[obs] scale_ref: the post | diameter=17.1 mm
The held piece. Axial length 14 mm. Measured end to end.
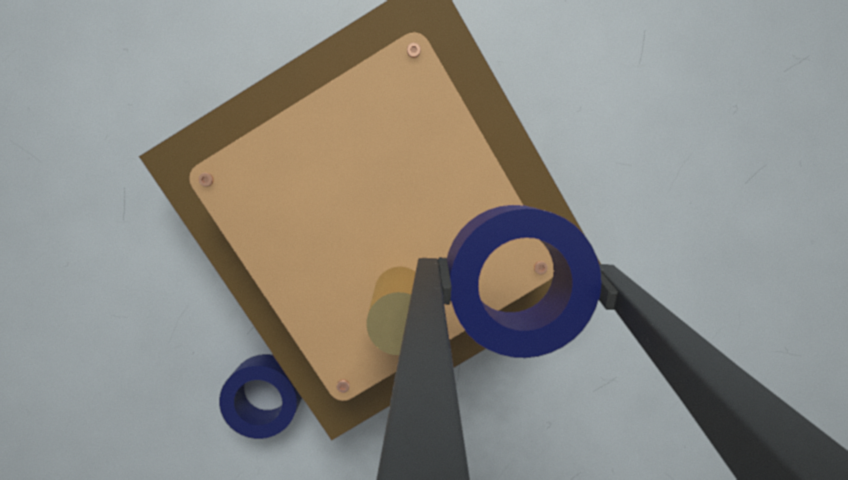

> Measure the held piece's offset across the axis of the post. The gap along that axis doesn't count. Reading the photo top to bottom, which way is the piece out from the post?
Toward the top
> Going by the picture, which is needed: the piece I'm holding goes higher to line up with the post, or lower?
lower
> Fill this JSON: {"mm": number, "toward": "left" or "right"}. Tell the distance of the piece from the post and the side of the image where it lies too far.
{"mm": 28, "toward": "right"}
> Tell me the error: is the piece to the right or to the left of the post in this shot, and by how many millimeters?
To the right, 28 millimeters
